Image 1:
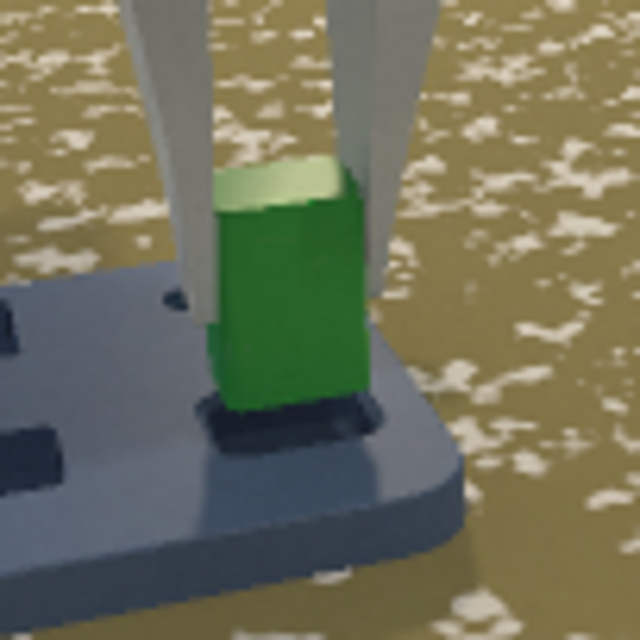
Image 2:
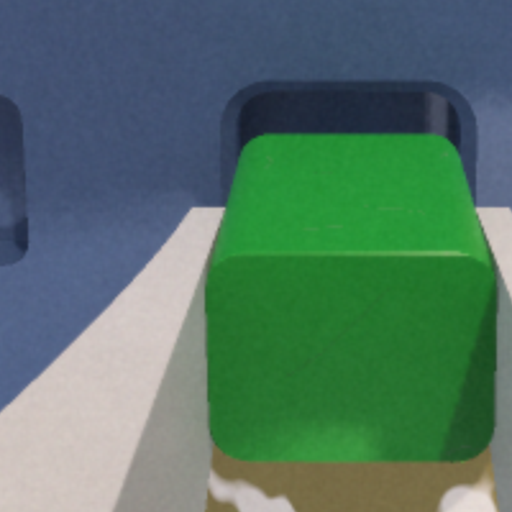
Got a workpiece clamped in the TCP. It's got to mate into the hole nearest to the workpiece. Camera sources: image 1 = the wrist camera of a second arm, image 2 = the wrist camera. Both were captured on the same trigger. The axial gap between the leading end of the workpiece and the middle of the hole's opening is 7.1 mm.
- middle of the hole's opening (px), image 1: (289, 413)
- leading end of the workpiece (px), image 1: (289, 377)
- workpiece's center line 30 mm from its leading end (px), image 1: (277, 198)
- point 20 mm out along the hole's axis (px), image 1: (281, 298)
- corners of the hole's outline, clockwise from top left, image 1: (200, 399), (348, 374), (382, 428), (225, 456)
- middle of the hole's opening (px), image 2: (348, 182)
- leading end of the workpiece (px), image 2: (349, 216)
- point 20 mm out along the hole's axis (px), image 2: (348, 250)
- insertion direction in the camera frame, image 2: [0.03, -0.20, 0.98]
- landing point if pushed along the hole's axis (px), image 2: (349, 193)
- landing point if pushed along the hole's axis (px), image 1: (292, 417)
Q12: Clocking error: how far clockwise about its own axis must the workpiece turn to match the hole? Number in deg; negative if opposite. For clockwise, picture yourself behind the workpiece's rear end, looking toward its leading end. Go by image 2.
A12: 0
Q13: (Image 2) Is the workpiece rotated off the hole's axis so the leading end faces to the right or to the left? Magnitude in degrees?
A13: 0°
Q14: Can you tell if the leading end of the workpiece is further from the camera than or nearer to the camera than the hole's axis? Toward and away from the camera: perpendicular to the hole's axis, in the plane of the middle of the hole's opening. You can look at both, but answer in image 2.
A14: further
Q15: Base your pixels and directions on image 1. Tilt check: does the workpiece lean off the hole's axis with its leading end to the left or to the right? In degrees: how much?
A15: 0°
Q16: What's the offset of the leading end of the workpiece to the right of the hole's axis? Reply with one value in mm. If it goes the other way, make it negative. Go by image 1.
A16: 0
